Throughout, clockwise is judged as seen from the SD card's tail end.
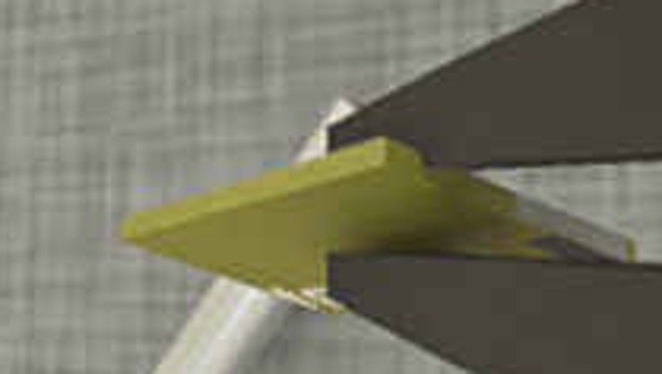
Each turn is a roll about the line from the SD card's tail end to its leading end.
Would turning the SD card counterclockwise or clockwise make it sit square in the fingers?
counterclockwise
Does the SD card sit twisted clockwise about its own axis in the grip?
yes
